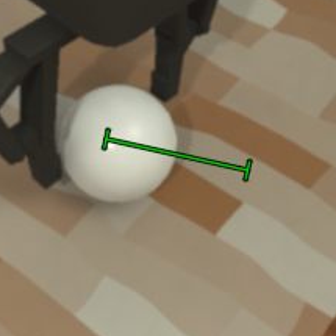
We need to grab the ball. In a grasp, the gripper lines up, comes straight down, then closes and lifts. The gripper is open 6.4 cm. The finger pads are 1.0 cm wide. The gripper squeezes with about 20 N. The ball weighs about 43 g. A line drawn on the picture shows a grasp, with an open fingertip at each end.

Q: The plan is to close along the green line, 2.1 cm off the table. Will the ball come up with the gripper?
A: No.
